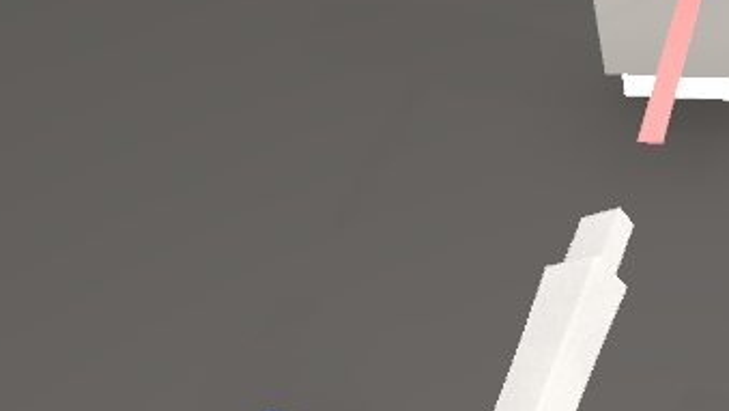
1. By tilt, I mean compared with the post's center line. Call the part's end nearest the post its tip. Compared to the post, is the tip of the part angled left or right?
Right.

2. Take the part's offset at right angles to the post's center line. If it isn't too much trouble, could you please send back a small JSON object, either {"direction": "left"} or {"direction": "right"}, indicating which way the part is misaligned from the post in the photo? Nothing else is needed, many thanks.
{"direction": "left"}

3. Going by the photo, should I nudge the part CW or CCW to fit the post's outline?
Nudge it 27.5° CW.

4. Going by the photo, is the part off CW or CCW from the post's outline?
It's off 27.5° CCW.

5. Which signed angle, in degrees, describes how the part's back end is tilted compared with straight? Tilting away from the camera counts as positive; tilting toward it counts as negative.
+4.0°

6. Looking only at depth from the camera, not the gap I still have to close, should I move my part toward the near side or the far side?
Toward the near side.
